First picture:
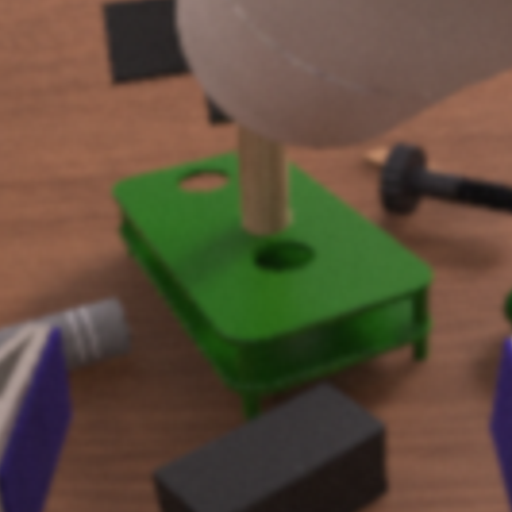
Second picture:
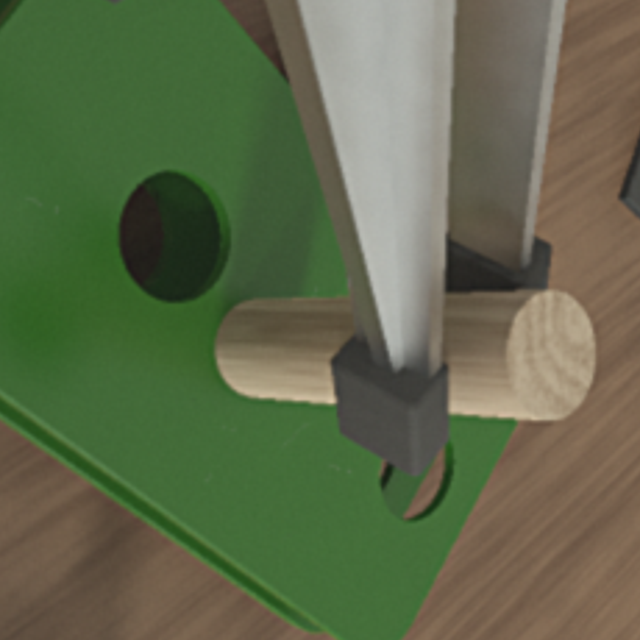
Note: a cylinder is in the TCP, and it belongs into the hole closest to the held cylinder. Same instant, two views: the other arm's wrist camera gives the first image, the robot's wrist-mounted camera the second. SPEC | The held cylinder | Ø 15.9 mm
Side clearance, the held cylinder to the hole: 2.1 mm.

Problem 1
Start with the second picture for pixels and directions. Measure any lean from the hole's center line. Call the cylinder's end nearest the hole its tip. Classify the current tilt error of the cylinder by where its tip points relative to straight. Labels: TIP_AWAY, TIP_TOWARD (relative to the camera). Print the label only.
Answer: TIP_AWAY
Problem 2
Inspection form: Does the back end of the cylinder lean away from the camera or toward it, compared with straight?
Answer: The back end leans 5° toward the camera.
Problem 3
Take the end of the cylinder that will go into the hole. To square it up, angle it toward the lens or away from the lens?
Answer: Toward the lens
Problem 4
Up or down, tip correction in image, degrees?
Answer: Up 4°
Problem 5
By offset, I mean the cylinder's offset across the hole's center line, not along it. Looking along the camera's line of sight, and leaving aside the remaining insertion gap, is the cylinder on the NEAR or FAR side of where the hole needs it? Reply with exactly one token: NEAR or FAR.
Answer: FAR
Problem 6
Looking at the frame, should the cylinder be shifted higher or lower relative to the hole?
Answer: Higher
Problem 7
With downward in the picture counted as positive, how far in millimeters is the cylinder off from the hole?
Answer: +16.0 mm
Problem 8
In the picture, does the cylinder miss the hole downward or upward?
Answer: It misses downward in the picture.
